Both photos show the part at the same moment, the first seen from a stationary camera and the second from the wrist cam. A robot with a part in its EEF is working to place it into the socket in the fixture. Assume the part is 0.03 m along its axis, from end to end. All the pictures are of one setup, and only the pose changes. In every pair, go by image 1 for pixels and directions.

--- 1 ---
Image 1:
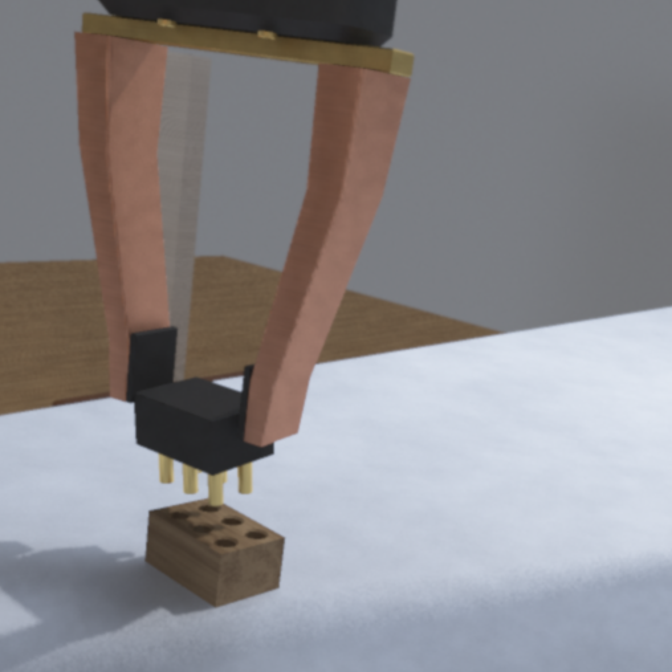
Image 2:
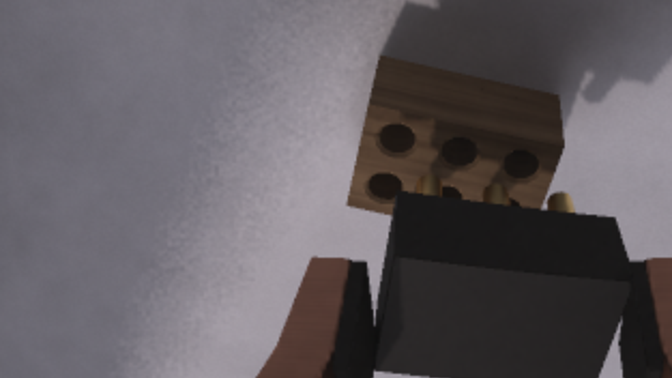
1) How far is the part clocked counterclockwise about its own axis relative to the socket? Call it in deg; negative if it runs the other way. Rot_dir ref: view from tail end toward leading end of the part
2.9

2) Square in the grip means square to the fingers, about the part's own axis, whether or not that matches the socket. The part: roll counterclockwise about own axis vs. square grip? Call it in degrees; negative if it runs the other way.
-11.5

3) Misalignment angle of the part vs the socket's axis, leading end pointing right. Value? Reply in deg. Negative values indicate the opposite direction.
6.5

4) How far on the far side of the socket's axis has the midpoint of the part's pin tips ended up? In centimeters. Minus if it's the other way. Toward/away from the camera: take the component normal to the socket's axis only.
0.58

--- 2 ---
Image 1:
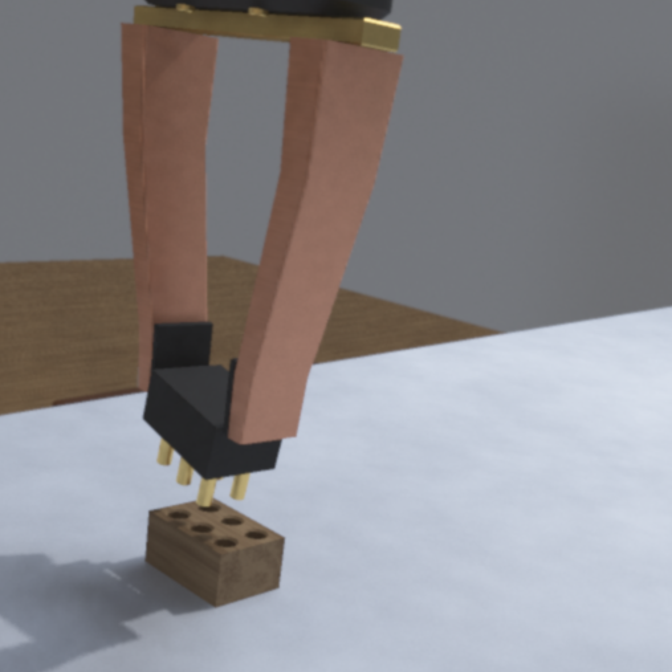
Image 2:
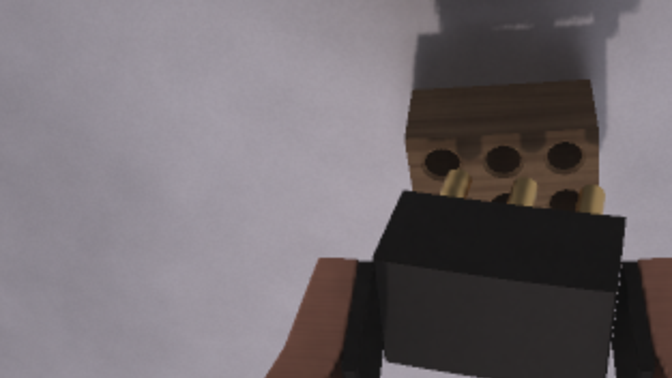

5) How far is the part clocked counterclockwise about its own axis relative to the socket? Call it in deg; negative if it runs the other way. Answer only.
-4.0

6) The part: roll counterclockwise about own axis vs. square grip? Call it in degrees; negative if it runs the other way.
0.0

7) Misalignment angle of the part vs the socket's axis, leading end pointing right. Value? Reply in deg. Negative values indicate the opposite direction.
-6.2

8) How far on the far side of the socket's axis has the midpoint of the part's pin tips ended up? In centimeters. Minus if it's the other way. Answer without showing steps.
-0.04

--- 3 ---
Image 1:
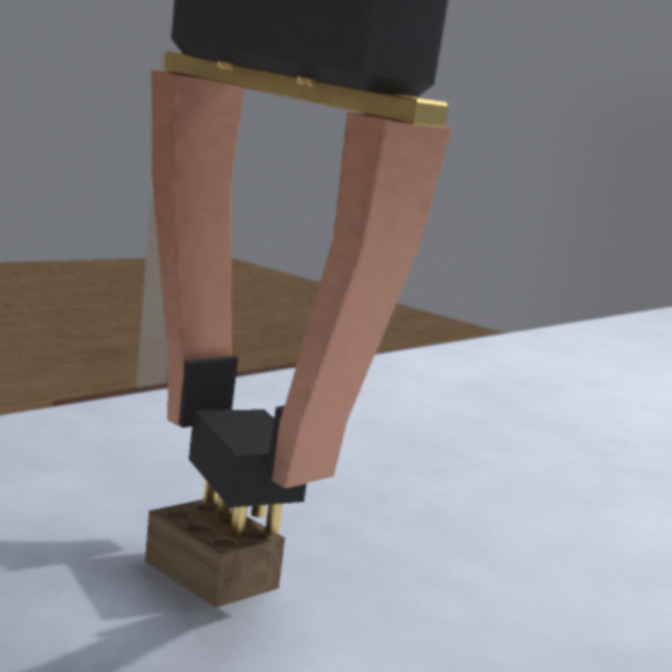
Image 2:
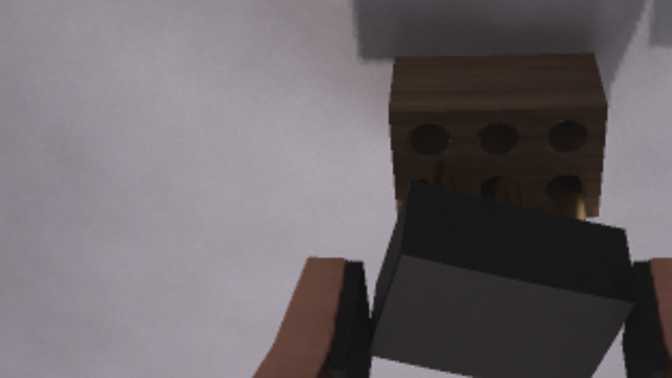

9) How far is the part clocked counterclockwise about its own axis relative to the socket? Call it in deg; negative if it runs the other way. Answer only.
-17.2

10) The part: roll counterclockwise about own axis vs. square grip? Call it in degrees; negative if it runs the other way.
-17.2

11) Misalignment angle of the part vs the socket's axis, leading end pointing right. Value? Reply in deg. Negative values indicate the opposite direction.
-0.7

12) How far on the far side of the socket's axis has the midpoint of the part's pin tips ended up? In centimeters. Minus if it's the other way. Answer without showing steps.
0.59

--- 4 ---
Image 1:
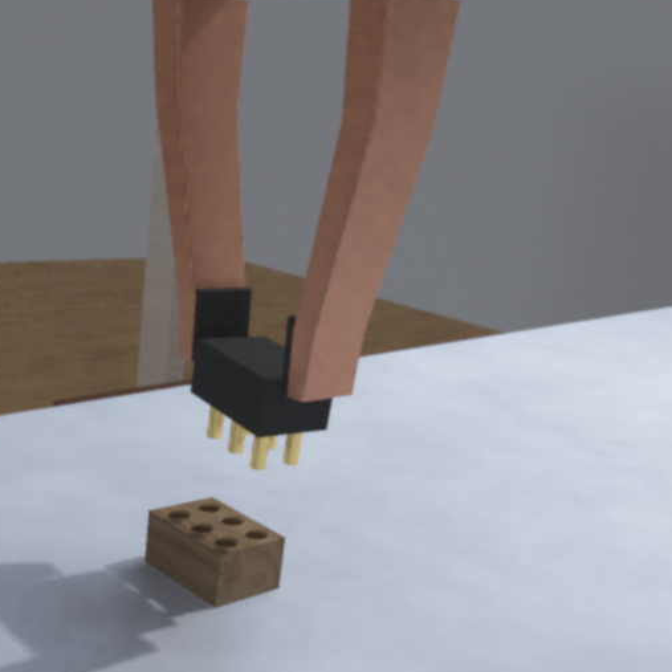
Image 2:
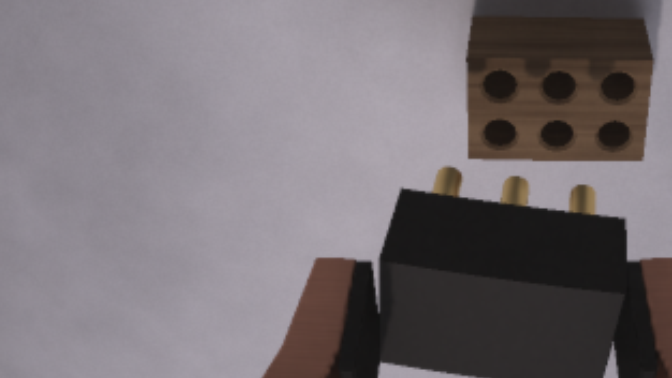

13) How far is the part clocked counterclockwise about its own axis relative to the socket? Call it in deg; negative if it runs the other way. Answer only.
-5.2

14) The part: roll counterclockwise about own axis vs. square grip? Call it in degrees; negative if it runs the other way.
-5.2

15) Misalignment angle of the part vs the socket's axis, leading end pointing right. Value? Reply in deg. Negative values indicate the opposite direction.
-2.6

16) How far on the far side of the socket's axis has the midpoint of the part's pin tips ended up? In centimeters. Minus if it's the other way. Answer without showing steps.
-0.42

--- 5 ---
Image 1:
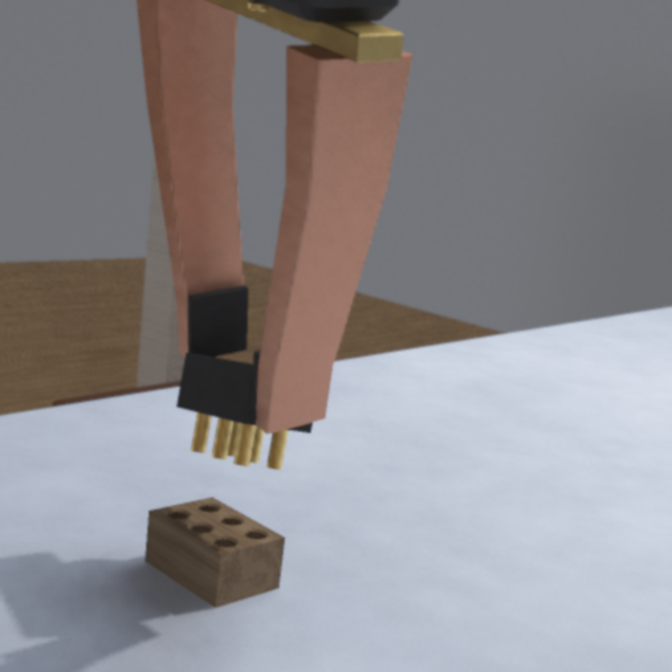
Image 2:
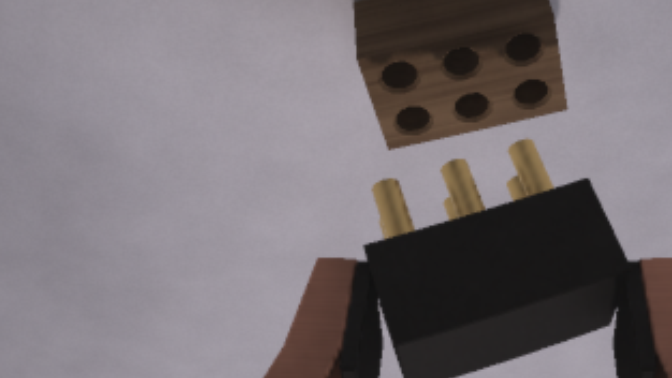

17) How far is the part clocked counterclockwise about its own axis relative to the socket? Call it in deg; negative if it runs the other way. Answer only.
-6.5

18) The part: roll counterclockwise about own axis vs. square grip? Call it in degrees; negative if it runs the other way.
-0.8

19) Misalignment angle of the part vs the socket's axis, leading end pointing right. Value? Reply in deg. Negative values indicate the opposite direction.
-4.3

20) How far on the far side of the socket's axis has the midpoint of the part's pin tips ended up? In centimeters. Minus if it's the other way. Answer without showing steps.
-0.42

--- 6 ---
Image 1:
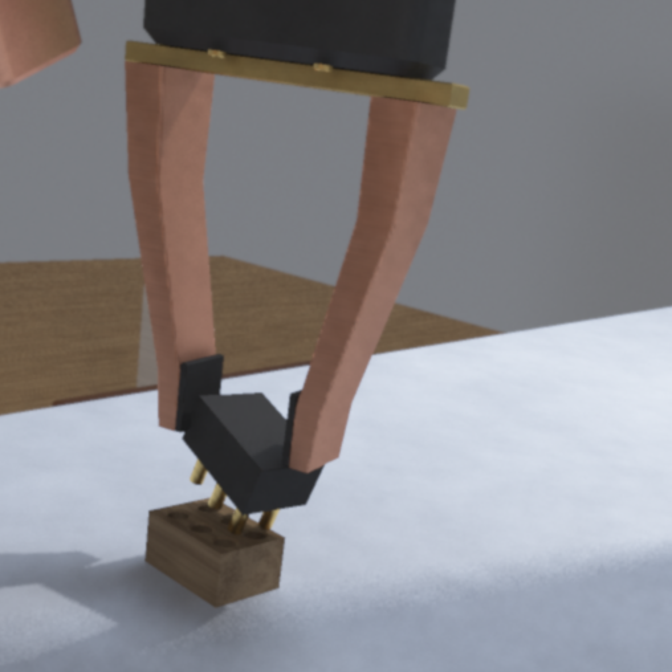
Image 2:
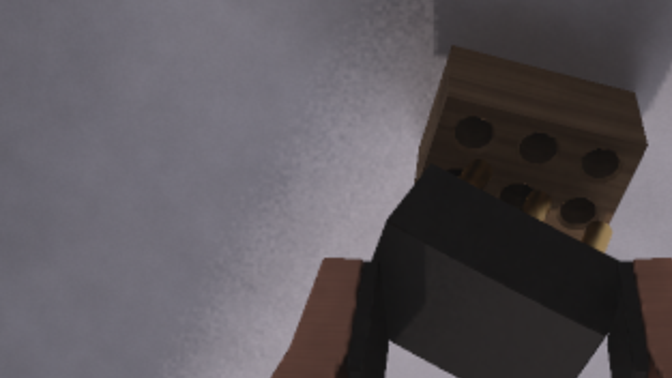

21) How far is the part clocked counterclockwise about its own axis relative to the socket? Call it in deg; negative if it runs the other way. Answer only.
-2.8

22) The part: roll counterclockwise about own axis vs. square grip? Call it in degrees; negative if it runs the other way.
-20.6

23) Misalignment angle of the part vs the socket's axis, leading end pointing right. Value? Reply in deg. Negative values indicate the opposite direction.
-13.9

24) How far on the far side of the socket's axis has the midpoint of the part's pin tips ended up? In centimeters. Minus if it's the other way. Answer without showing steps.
0.58
